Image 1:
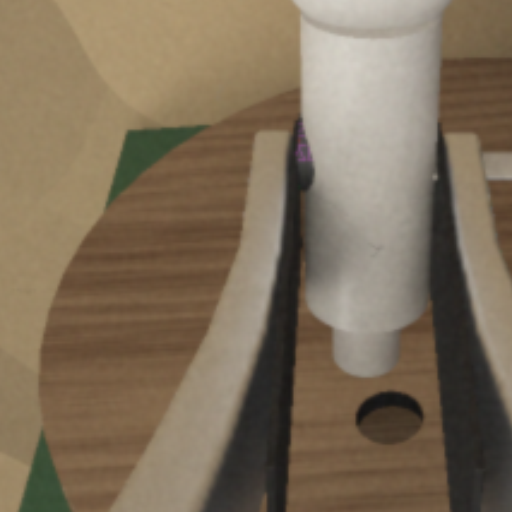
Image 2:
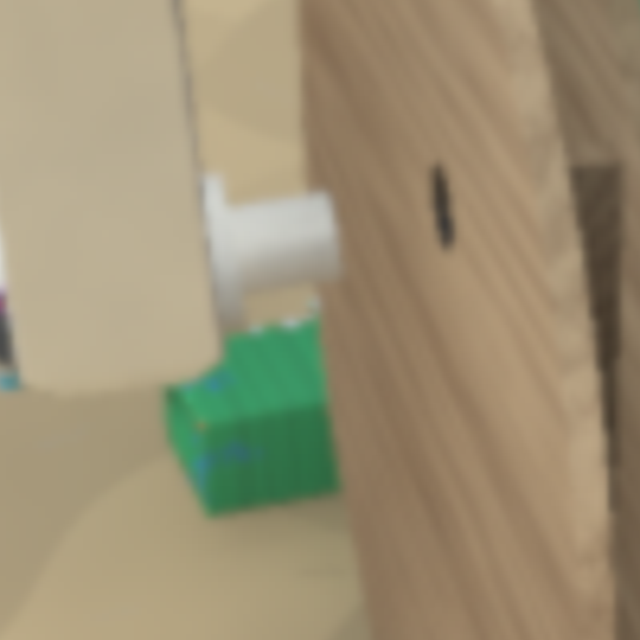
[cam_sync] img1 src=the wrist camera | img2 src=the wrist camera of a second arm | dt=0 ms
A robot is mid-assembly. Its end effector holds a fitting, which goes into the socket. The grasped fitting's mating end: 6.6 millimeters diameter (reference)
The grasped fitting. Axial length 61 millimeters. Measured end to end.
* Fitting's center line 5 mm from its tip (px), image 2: (268, 247)
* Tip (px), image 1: (366, 355)
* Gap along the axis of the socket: 0.0087 m
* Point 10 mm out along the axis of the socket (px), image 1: (383, 348)
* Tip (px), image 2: (334, 235)
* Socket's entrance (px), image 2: (442, 208)
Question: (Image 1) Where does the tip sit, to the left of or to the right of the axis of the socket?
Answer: Left
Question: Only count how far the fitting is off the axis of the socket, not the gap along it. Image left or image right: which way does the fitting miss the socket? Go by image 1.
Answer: Image left
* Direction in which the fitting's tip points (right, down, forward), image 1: [-0.01, 0.88, 0.48]
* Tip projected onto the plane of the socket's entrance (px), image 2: (447, 223)
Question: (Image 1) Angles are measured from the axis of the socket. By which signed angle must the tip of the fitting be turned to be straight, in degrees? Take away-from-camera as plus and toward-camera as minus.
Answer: +6°
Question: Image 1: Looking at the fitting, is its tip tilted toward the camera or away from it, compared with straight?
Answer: toward
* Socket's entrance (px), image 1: (389, 417)
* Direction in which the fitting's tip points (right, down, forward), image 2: [0.98, -0.18, 0.13]
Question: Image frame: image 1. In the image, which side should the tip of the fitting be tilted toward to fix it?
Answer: Right
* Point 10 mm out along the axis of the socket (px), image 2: (313, 222)
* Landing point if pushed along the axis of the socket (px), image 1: (372, 415)
